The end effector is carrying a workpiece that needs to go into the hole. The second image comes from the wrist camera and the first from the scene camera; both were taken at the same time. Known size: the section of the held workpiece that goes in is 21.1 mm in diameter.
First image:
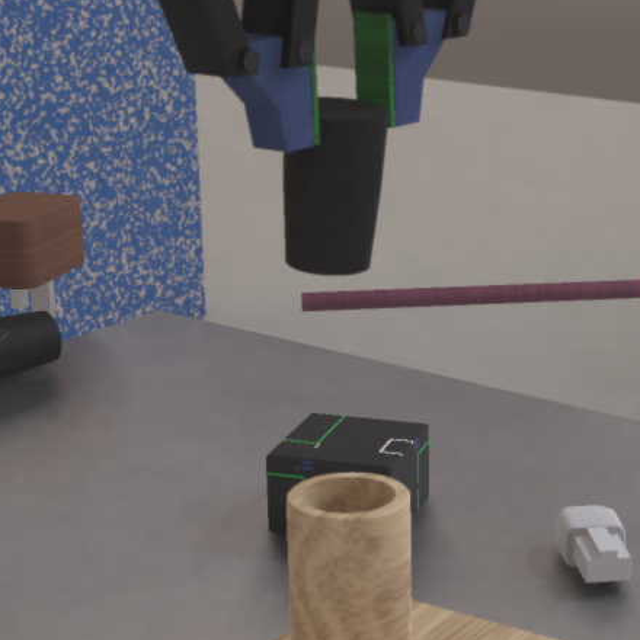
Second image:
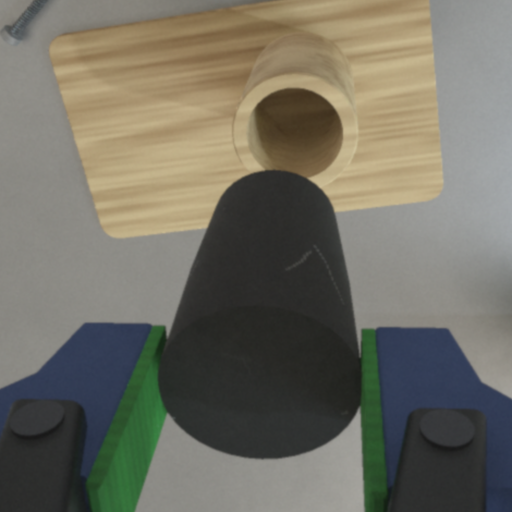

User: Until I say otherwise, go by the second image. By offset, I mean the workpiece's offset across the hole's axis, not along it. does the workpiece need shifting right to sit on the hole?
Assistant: yes
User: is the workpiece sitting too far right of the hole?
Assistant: no
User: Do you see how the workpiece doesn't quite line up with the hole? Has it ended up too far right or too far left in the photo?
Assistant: It's ended up too far left.
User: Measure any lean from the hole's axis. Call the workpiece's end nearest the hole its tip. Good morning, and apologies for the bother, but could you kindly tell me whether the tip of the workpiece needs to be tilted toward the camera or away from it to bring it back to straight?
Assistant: Away
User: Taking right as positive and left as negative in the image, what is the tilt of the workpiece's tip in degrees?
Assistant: -2°
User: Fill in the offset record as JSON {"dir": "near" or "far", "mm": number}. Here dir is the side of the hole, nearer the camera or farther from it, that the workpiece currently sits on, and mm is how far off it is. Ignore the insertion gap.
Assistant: {"dir": "near", "mm": 4.4}
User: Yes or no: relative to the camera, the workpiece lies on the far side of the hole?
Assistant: No
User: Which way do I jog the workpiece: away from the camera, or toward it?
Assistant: away
